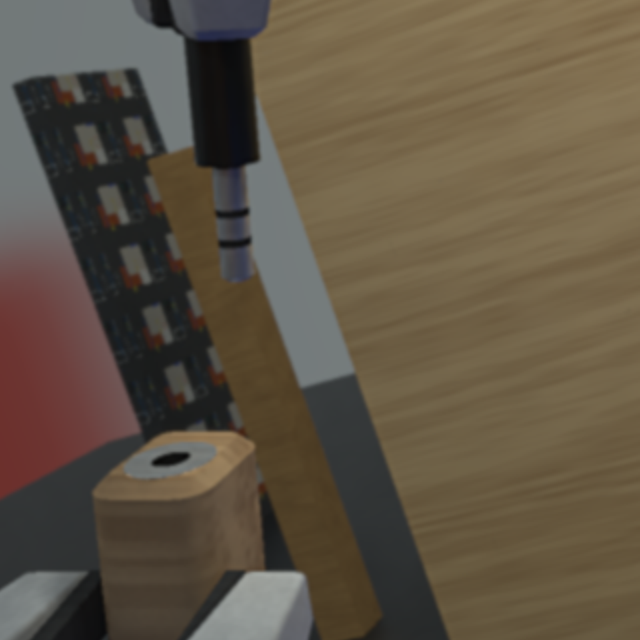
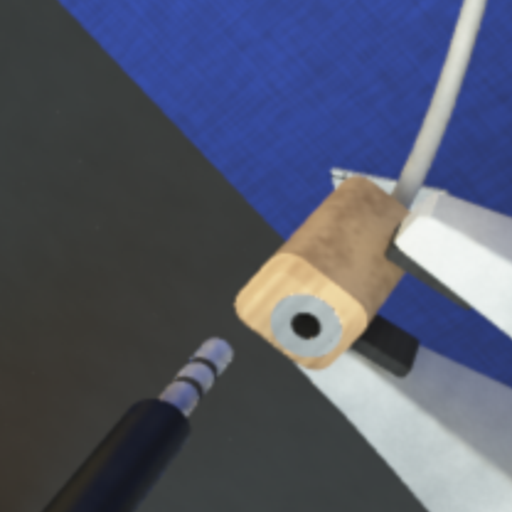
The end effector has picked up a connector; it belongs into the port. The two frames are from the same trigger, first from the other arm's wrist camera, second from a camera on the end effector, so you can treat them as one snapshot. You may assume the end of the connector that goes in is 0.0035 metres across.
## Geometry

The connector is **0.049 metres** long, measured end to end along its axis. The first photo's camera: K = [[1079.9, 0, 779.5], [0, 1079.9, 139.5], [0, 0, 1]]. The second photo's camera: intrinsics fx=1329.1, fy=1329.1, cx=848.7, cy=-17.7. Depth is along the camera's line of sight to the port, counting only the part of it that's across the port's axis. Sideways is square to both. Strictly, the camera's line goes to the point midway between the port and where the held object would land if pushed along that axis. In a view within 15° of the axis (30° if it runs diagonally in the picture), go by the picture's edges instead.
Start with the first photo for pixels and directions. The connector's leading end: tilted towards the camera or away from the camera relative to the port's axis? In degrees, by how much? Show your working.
Leading end at (238,279)
20 mm back along its center line: (223,110)
If it were straight, that would be at (224,109)
The difference has a component of 0.8 px towards the camera
At about 1.09 px/mm, that's 0.8 / 1.09 = 0.7 mm
Its tail end leans asin(0.7 / 20) = 2° that way, so its leading end points away from the camera
So: Away, 2 degrees
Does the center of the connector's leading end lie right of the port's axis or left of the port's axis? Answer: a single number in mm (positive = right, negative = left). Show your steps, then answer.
Leading end at (238,279), port at (171,459)
Gap along the axis ≈ 19.4 mm
Pushed straight in, it lands at (251,435)
Its miss has a component of 82.6 px right
Scale that way ≈ 9.83 px/mm
Offset = 82.6 / 9.83 = 8.4 mm
So: 8.4
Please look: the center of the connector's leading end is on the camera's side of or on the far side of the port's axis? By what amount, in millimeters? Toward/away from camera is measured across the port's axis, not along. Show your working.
The first photo: leading end at (238,279), port at (171,459)
The second photo: leading end at (219,349), port at (306,325)
Let g be the gap along the axis, d the offset away from the first photo's camera, and s the offset to the right in the first photo
s ≈ 8.4 mm
In the first photo it looks 18.8 mm out along the axis: 0.92 g + 0.38 d - 0.01 s = 18.8
In the second photo it looks -5.9 mm across the axis (right is positive): -0.9 d - 0.43 s = -5.9
Solving: g = 19.5 mm, d = 2.5 mm
So: Far side, 2.5 mm
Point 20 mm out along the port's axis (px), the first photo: (154,290)
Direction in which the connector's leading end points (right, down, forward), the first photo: [-0.01, 0.98, 0.20]
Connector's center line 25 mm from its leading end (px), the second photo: (99,498)
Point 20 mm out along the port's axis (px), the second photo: (231,419)
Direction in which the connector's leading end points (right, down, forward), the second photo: [0.00, -0.31, 0.95]
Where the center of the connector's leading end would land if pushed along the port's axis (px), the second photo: (294,264)
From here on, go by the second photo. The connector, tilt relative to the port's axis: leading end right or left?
Left
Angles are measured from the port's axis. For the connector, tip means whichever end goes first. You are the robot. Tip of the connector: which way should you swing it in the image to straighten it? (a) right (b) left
a
